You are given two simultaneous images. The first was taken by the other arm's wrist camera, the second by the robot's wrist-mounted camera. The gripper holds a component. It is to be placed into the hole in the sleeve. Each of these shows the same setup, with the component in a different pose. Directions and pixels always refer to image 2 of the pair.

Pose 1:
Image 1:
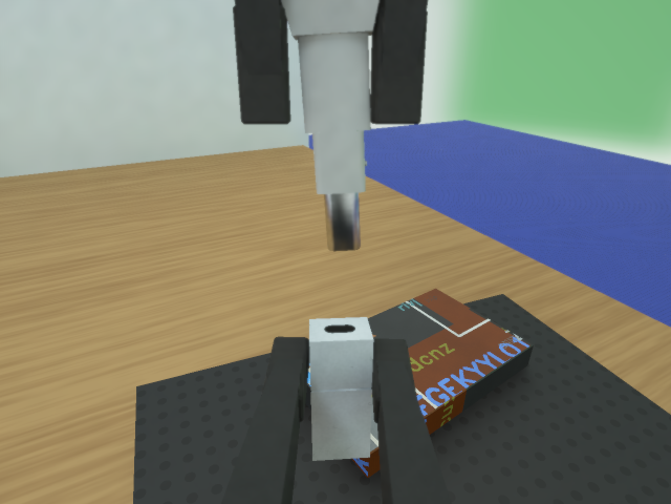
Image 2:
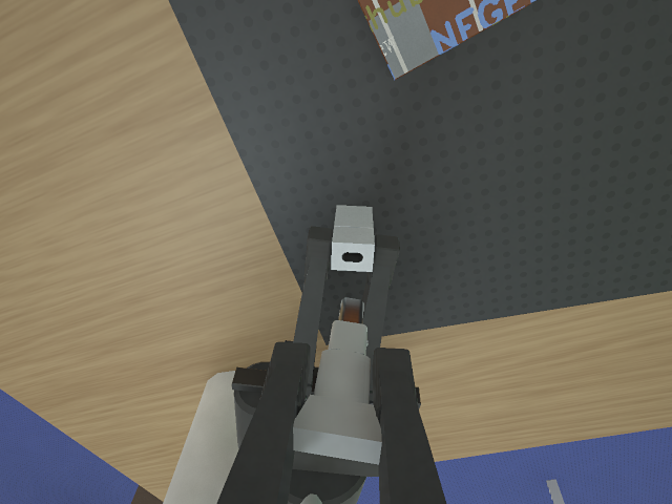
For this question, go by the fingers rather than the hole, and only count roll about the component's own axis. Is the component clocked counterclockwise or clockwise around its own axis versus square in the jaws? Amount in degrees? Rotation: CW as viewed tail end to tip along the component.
clockwise, 5°

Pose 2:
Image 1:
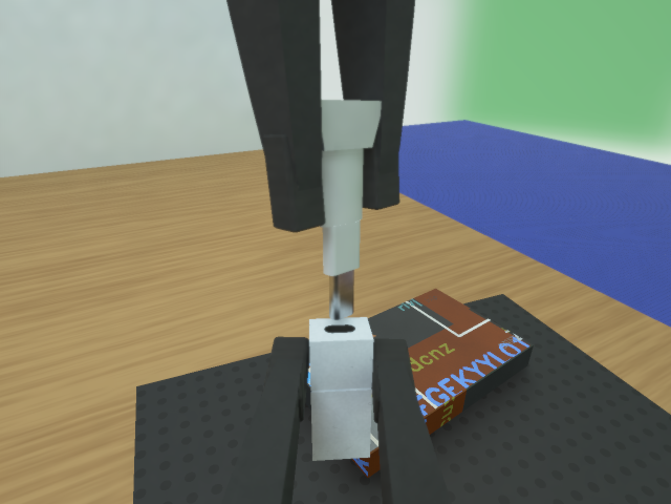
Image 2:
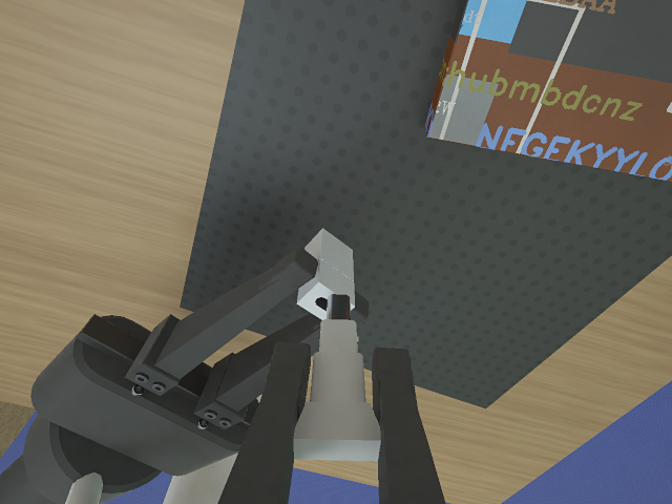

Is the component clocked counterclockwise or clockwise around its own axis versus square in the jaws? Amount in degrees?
0°

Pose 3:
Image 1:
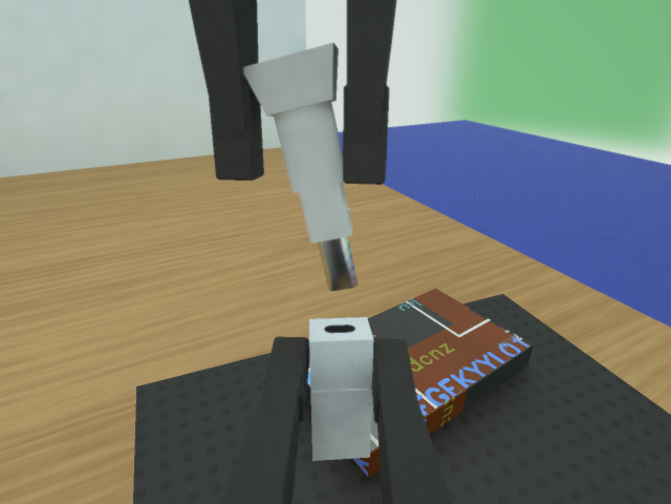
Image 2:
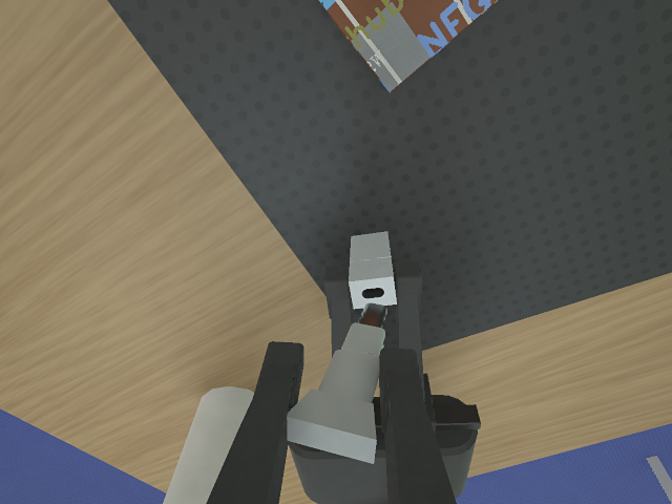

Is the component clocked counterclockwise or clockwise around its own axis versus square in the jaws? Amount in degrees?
0°
